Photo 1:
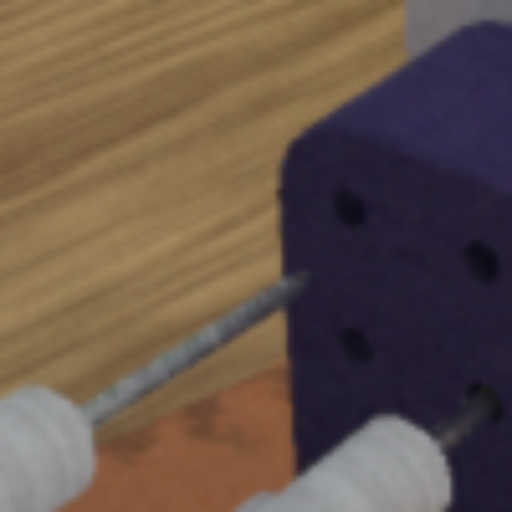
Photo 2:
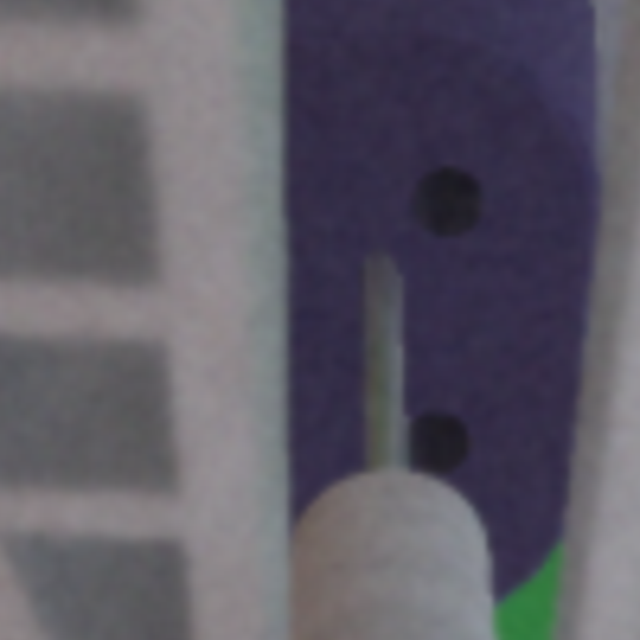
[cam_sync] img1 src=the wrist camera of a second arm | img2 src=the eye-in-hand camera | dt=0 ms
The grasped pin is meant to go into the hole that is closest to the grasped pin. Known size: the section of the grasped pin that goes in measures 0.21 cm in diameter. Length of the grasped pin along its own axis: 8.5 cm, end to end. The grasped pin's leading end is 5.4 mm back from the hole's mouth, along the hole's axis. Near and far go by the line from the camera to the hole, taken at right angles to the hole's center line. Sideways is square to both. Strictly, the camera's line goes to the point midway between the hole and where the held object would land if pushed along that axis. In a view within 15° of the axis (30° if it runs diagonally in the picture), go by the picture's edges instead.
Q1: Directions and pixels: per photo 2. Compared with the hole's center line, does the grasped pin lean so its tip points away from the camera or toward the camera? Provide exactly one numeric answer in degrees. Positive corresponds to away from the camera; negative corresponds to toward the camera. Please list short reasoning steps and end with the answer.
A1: Tip at (377, 247)
30 mm back along its center line: (387, 541)
If it were straight, that would be at (354, 541)
The difference has a component of 2.1 px toward the camera
At about 19.31 px/mm, that's 2.1 / 19.31 = 0.1 mm
Its rear end leans asin(0.1 / 30) = 0° that way
Answer: 0
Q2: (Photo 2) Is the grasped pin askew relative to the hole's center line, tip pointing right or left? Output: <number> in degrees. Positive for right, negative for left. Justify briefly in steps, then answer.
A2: Tip at (377, 247)
30 mm back along its center line: (387, 541)
If it were straight, that would be at (354, 541)
The difference has a component of 33.2 px right
At about 21.35 px/mm, that's 33.2 / 21.35 = 1.6 mm
Its rear end leans asin(1.6 / 30) = 3° that way, so its tip points left
Answer: -3
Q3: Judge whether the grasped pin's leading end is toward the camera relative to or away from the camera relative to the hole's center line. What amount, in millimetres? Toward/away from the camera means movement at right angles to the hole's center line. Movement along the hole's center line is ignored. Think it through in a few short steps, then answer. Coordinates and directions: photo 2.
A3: Photo 2: tip at (377, 247), hole at (448, 202)
Photo 1: tip at (312, 274), hole at (349, 210)
Let g be the gap along the axis, d the offset away from photo 2's camera, and s the offset to the right in photo 2
s ≈ -3.6 mm
In photo 2 it looks 2.3 mm out along the axis: 0.42 g + 0.91 d + 0.02 s = 2.3
In photo 1 it looks 5.7 mm out along the axis: 0.76 g - 0.46 d - 0.46 s = 5.7
Solving: g = 5.4 mm, d = 0.1 mm
Answer: away, 0.1 mm
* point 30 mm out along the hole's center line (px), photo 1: (112, 374)
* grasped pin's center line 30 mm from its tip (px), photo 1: (68, 429)
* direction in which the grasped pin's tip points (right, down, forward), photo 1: [0.66, -0.29, 0.69]
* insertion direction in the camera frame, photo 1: [0.66, -0.33, 0.67]
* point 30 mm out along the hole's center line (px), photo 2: (434, 484)
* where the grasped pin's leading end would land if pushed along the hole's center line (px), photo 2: (380, 201)
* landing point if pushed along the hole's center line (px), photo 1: (352, 246)
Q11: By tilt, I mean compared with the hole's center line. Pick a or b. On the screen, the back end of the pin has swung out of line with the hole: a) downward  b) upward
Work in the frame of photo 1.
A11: b
